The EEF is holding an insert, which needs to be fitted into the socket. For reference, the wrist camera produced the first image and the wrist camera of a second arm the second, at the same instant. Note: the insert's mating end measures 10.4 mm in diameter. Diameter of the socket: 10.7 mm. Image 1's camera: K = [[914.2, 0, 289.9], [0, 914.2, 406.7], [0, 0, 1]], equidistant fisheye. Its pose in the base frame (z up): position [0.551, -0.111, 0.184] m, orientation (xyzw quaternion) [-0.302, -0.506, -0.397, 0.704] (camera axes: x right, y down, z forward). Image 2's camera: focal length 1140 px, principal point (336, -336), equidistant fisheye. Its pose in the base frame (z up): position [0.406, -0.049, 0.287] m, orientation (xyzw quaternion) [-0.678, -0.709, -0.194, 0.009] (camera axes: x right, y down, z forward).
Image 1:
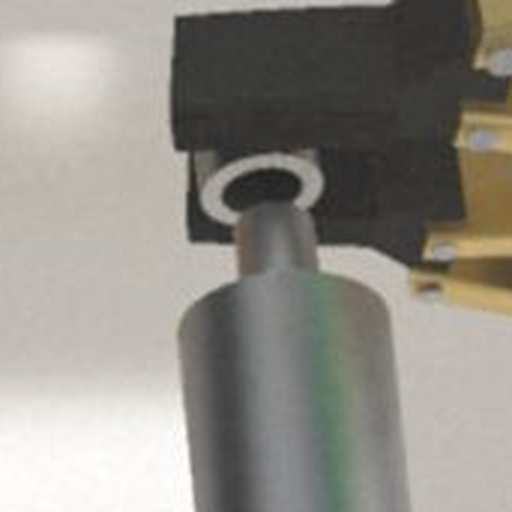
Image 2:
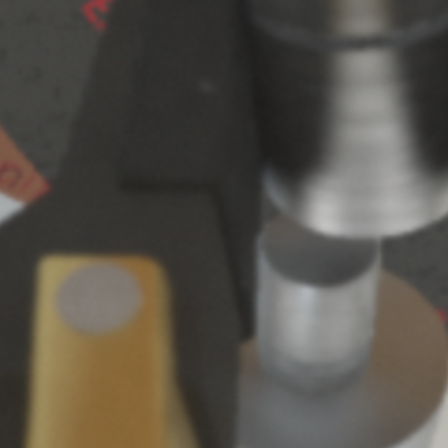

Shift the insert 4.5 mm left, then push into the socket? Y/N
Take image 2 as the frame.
No. That move goes the wrong way. Tilt the insert's tail end 5 degrees right and 5 degrees to the near side, pivoting on its tip. Move the insert 4.5 mm right. Then guide it straight in.
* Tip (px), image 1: (273, 225)
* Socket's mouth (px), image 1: (262, 192)
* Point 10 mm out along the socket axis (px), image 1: (274, 252)
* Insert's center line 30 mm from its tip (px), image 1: (294, 435)
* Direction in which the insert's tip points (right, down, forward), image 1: [-0.09, -0.89, 0.44]
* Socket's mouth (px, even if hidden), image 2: (369, 166)
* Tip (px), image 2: (320, 244)
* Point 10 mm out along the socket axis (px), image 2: (374, 252)
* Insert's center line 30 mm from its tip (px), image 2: (310, 427)
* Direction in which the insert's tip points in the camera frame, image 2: [0.04, -0.94, -0.33]
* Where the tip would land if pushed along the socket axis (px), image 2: (313, 170)
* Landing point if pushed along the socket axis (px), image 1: (263, 173)

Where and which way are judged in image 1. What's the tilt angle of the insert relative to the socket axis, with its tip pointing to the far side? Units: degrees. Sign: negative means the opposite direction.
+6

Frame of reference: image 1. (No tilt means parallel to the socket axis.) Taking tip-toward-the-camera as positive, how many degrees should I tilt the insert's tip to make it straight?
6 degrees
